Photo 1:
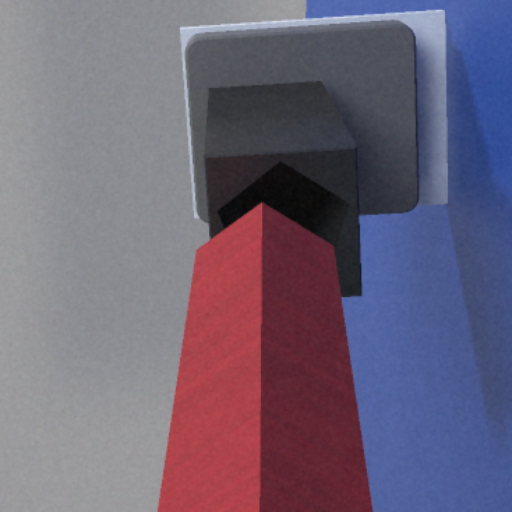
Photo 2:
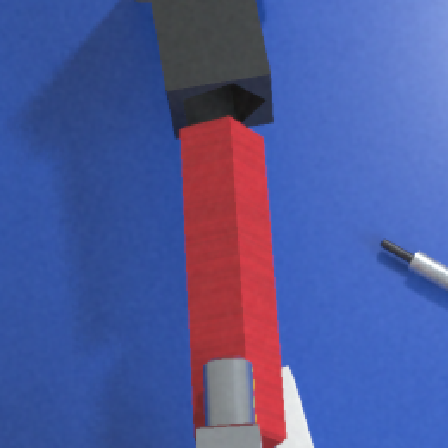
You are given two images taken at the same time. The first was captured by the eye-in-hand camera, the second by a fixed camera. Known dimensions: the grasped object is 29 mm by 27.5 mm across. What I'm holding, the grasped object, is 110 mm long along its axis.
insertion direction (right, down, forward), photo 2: [-0.19, -0.88, 0.43]
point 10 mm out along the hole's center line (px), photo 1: (287,242)

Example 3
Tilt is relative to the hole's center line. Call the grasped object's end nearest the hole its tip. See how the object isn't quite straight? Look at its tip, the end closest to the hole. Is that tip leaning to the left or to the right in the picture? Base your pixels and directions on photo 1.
Right

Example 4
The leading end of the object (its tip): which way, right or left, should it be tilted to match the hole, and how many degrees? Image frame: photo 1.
Left, 3°
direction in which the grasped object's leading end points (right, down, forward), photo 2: [-0.09, -0.87, 0.48]

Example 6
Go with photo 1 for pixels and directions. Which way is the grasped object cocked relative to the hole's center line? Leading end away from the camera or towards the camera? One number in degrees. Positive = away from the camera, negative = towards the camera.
-6
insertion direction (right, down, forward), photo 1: [0.04, -0.22, 0.98]
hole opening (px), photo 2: (221,107)
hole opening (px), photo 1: (284,227)
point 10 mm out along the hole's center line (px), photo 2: (226,132)
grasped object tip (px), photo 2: (218,137)

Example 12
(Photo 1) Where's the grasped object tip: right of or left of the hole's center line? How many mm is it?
left, 5.3 mm

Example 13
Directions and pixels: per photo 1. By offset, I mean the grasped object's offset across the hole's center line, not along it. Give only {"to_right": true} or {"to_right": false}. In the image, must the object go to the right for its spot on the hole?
{"to_right": true}
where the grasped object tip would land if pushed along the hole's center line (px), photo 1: (262,241)

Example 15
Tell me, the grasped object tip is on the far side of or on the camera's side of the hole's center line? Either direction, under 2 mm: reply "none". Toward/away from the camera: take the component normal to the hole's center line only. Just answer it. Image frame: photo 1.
far side

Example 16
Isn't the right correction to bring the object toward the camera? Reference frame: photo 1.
Yes
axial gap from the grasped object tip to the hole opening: 14.5 mm
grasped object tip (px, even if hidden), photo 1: (265,265)
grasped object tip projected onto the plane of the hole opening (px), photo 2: (211,101)
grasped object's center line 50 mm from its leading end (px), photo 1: (265,406)
